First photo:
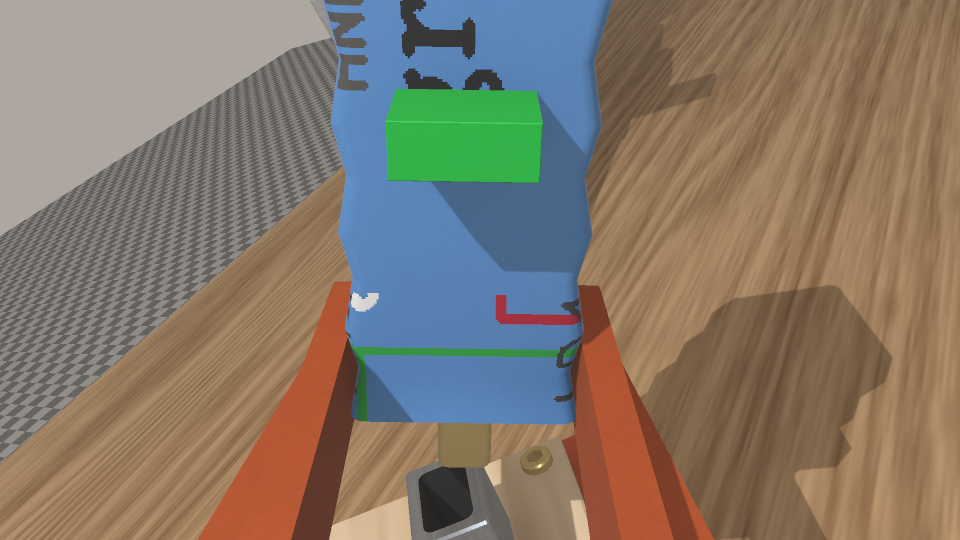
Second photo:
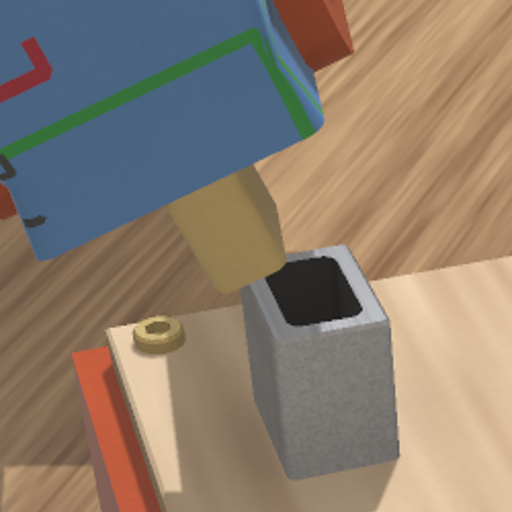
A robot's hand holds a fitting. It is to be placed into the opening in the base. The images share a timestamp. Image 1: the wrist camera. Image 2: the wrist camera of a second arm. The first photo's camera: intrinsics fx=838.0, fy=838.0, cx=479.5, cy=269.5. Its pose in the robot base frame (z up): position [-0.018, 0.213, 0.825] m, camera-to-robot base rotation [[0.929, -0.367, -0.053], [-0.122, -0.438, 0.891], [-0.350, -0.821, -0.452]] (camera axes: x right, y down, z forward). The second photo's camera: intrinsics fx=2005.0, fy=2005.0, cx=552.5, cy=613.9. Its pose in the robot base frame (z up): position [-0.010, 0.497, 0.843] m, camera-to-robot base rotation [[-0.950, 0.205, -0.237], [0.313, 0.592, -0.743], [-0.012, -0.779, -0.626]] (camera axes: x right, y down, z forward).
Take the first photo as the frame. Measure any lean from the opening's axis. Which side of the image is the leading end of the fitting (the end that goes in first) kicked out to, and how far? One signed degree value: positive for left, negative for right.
20.5°

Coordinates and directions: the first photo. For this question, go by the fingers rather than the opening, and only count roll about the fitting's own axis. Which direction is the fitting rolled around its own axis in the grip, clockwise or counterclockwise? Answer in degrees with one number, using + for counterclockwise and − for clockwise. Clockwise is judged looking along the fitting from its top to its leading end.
0.0

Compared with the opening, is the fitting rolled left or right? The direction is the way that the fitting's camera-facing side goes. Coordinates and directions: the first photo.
Left

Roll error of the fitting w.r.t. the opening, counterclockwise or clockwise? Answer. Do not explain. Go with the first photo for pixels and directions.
Clockwise

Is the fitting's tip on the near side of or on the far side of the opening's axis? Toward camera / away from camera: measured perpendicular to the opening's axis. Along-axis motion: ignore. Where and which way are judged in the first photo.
Far side

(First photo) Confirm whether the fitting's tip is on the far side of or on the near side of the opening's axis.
Far side
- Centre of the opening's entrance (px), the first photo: (444, 494)
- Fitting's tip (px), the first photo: (465, 439)
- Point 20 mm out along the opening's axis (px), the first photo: (393, 397)
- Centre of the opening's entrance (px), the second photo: (311, 290)
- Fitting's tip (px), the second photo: (249, 250)
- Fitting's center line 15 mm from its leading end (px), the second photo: (176, 127)
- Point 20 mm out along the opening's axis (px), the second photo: (293, 110)
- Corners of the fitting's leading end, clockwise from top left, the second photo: (213, 235), (276, 206), (287, 266), (220, 297)
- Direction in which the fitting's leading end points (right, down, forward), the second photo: [0.37, 0.67, 0.65]
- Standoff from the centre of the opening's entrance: 6.8 mm
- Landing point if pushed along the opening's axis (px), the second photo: (256, 310)
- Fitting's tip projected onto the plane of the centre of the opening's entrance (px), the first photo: (480, 471)

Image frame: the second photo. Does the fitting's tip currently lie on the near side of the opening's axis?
Yes
